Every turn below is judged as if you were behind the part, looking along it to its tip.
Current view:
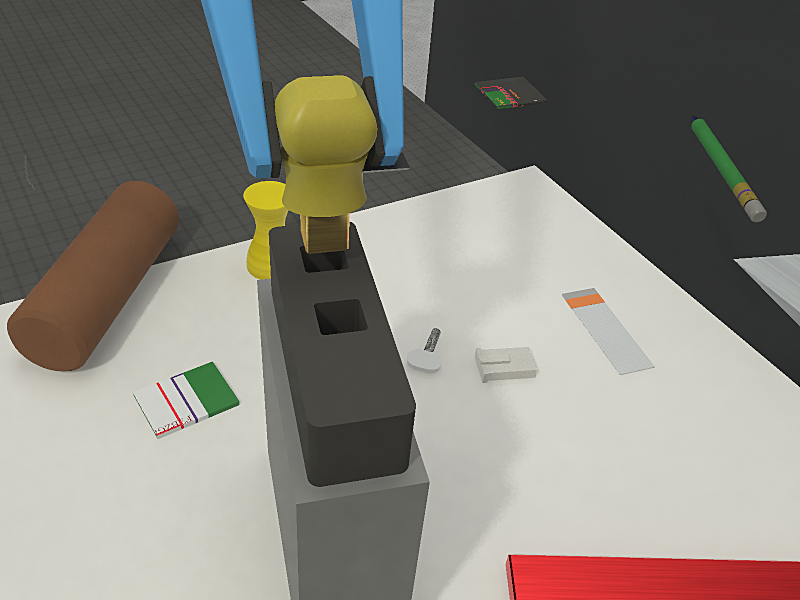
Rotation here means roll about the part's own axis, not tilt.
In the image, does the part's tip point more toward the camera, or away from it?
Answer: away
